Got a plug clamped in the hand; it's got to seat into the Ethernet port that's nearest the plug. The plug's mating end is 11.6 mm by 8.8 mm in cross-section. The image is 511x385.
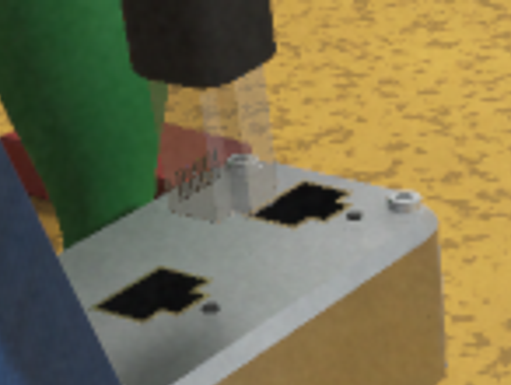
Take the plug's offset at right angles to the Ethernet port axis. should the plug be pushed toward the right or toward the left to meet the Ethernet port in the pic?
toward the left

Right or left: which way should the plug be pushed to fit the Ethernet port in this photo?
It should be pushed to the left.

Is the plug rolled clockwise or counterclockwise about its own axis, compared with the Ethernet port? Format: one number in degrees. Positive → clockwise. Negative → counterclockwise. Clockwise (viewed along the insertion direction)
-1
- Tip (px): (224, 199)
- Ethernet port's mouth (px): (152, 294)
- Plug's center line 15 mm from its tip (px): (205, 64)
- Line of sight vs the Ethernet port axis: 65°
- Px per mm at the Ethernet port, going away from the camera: 3.8
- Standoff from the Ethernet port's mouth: 11 mm
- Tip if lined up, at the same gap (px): (137, 202)
